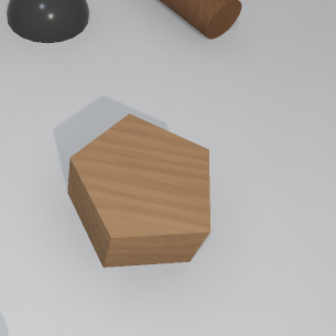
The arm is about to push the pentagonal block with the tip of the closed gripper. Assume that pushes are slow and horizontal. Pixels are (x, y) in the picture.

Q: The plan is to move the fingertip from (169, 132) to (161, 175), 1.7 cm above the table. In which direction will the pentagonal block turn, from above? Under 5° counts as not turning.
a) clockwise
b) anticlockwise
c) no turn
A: a
